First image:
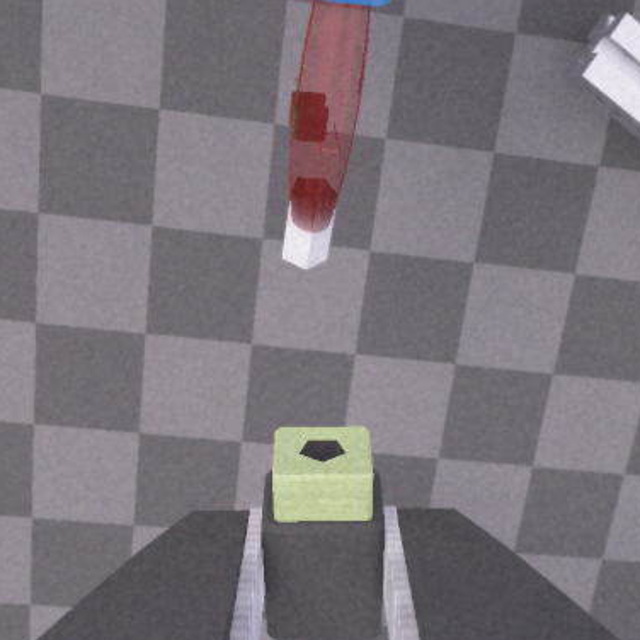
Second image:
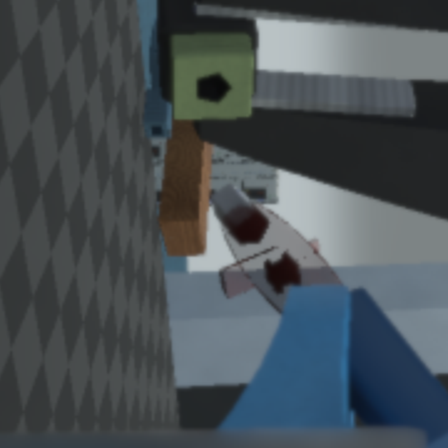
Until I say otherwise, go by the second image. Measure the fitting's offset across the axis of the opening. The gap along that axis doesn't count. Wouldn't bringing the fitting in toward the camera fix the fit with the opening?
Yes

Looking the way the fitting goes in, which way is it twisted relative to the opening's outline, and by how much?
Counterclockwise, 8°

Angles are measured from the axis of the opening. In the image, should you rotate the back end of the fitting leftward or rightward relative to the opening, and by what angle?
Leftward, 19°

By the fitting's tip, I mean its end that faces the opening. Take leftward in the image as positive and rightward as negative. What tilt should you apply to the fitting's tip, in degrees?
-19°

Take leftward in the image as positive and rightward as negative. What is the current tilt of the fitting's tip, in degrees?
19°

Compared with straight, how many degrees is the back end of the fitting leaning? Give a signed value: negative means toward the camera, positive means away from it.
-6°

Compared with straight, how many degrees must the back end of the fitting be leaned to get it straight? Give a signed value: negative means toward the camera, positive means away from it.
+6°
